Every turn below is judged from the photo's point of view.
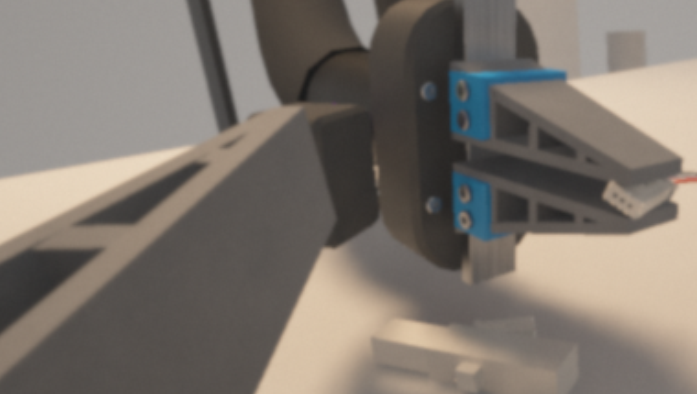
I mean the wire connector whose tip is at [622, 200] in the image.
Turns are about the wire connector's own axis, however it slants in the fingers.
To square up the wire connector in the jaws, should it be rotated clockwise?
No
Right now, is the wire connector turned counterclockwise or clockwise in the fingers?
Clockwise
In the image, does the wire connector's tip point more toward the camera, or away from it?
Toward
